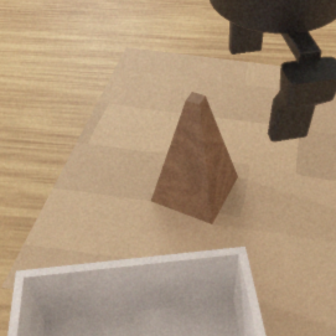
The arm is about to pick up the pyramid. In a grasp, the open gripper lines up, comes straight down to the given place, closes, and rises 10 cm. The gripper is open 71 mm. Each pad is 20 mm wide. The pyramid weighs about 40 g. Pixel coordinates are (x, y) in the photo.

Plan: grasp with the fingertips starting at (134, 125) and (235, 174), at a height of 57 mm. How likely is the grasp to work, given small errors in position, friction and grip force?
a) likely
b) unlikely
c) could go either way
b
